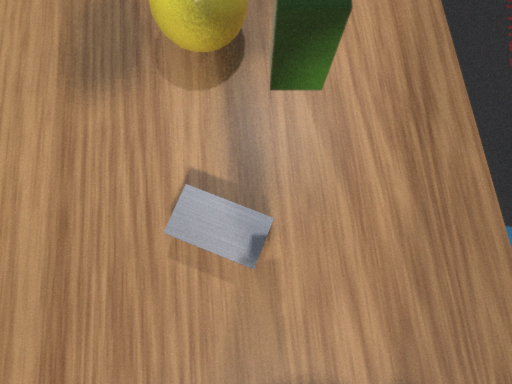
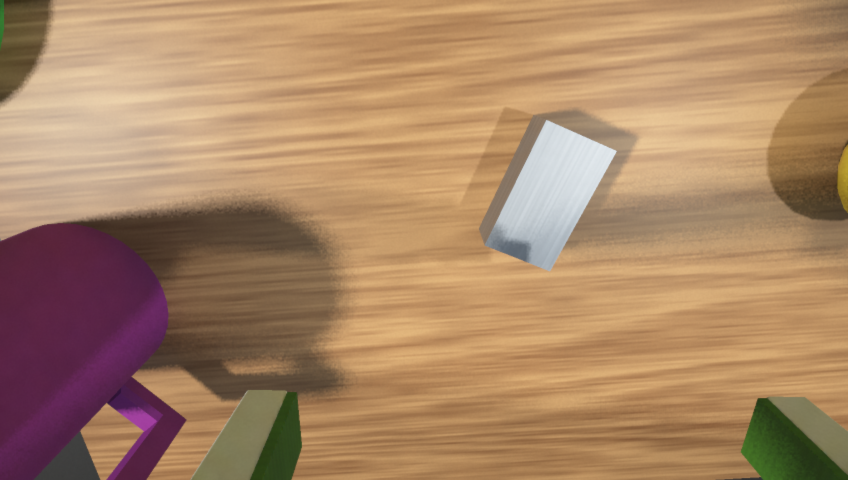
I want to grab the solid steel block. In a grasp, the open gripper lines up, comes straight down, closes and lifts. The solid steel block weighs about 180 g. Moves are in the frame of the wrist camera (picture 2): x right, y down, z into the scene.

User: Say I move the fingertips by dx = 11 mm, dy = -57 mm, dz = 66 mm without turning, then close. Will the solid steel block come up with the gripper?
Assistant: Yes.

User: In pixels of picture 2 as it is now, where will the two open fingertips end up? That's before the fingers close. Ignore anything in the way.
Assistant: (380, 188) and (649, 192)

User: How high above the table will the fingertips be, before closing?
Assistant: 12 mm
